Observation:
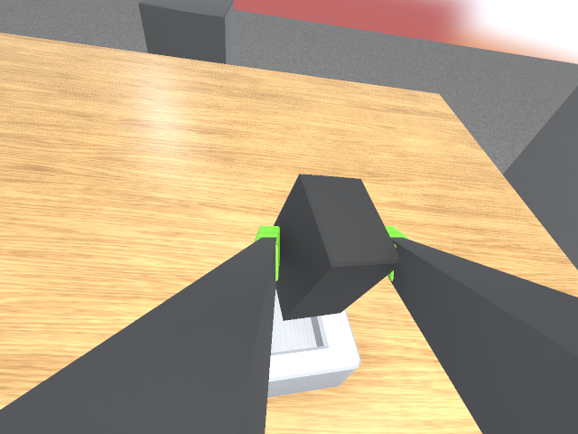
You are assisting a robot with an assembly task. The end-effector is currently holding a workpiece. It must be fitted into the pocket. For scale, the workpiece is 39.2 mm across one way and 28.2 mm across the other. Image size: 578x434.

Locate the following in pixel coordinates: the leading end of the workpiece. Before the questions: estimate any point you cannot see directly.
(301,276)

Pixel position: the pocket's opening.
(289,309)

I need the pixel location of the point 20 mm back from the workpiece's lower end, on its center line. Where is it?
(317,255)

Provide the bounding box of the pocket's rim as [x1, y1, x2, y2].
[257, 275, 324, 352]

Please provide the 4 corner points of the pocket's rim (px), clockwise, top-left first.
(257,278), (308,275), (324,344), (265,352)

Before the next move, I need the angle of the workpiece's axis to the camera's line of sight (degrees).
35.1

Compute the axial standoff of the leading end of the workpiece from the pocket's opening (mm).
36.1

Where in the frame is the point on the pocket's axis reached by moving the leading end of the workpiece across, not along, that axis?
(299,275)

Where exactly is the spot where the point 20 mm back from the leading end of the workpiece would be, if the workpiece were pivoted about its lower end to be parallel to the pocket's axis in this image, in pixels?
(308,251)

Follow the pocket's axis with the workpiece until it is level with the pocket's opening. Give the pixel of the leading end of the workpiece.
(290,310)

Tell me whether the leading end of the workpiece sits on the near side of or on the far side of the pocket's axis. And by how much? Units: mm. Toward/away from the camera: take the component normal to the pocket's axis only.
0.2 mm to the near side

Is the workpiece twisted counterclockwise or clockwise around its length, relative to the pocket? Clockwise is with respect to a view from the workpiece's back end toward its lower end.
counterclockwise

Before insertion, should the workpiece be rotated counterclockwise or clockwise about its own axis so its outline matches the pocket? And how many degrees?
5.3° clockwise

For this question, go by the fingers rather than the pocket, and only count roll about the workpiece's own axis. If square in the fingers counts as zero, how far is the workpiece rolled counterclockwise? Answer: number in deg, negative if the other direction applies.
14.1

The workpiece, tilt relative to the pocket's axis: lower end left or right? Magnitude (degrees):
11.9° left

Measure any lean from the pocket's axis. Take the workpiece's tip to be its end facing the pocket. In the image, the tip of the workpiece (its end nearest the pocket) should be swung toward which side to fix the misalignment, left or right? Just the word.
right

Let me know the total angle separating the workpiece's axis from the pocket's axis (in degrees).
11.9
